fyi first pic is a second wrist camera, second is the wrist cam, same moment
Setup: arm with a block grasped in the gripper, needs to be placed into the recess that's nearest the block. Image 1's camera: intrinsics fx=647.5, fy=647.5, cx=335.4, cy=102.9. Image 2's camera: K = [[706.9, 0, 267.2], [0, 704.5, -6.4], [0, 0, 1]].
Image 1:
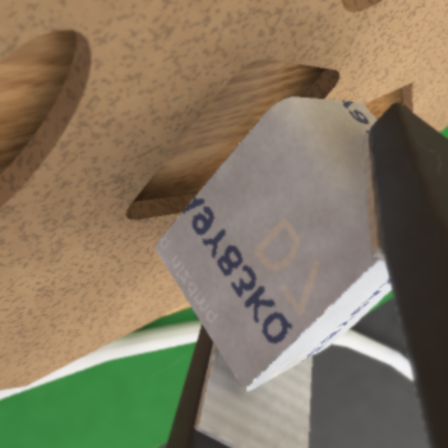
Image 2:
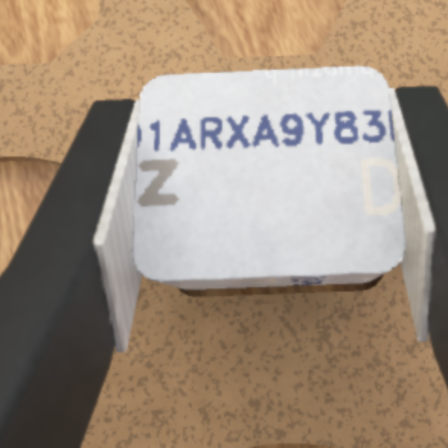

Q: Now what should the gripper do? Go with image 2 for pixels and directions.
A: It's lined up and straight, so push it straight in.
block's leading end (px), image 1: [264, 174]
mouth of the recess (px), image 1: [238, 143]
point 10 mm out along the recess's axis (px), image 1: [277, 196]
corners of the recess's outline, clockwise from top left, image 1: [248, 55], [348, 71], [231, 205], [115, 223]
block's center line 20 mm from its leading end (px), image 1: [350, 290]
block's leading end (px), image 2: [272, 197]
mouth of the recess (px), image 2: [275, 204]
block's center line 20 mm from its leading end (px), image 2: [266, 170]
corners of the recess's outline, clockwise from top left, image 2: [173, 128], [372, 119], [388, 289], [169, 298]
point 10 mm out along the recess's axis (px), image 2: [273, 193]
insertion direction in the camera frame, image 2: [0.04, 0.42, 0.91]
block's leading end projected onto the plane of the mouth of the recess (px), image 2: [273, 204]
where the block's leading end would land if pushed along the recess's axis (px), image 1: [239, 141]
